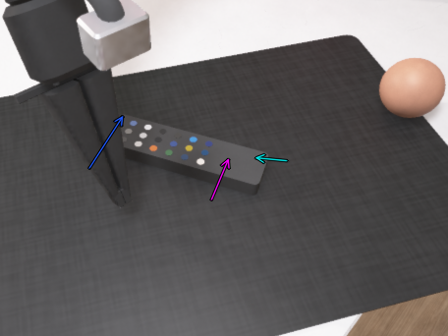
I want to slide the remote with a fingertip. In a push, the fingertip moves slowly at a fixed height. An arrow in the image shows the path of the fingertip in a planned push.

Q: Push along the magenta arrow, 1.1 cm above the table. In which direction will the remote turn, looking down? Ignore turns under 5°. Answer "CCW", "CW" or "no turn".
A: CCW
